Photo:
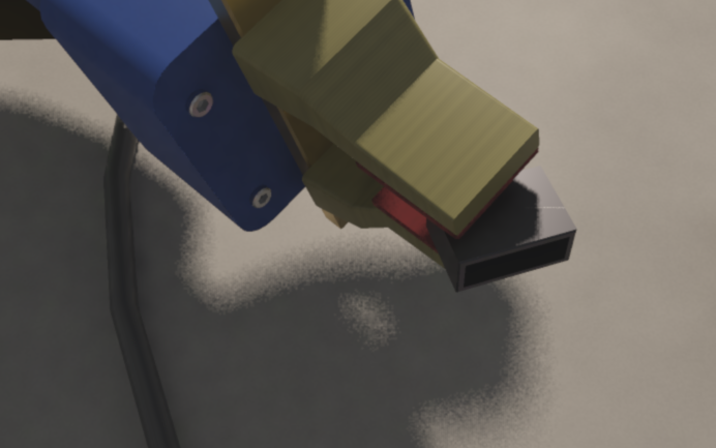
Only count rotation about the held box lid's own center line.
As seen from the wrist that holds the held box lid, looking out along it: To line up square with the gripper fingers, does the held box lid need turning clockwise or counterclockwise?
Clockwise
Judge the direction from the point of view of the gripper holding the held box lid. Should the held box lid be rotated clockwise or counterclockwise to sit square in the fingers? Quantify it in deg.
12.9 deg clockwise
